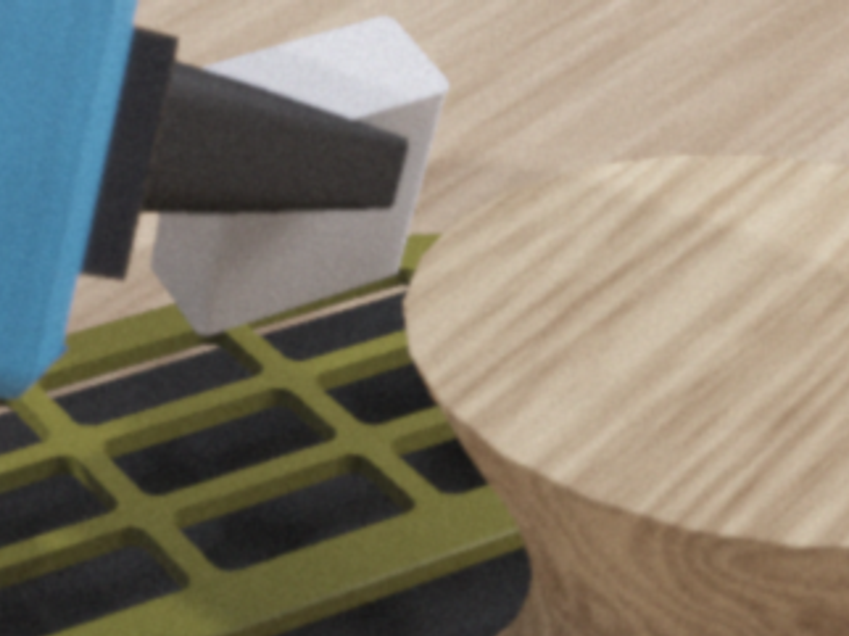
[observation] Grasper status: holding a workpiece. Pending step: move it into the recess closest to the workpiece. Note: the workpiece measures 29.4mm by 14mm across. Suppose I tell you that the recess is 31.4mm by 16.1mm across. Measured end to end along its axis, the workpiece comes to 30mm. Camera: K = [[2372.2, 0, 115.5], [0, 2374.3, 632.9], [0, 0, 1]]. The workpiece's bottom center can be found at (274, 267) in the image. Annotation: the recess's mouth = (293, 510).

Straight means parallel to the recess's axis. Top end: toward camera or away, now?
toward

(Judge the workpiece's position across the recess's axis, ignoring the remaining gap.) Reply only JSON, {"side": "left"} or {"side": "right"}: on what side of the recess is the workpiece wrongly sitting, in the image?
{"side": "left"}

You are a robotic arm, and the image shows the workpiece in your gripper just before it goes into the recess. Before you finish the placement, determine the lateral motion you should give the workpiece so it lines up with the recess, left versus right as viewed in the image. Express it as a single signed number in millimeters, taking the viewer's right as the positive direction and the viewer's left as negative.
+3.5 mm

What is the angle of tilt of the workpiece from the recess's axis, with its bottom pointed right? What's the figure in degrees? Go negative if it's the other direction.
-8

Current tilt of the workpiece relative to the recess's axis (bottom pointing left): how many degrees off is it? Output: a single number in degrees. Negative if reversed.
8

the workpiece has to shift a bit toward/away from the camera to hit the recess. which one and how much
away, 2.3 mm

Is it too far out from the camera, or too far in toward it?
Too far in toward the camera, 2.3 mm.

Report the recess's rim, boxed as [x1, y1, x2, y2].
[163, 449, 423, 576]

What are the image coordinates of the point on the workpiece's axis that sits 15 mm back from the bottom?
(294, 177)

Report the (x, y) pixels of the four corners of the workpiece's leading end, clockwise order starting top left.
(145, 262), (344, 199), (402, 272), (200, 338)

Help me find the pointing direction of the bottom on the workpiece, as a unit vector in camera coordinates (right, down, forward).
[-0.10, 0.59, 0.80]

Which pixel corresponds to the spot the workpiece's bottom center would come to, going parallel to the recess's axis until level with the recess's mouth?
(267, 520)

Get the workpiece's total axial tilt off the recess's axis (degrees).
17°
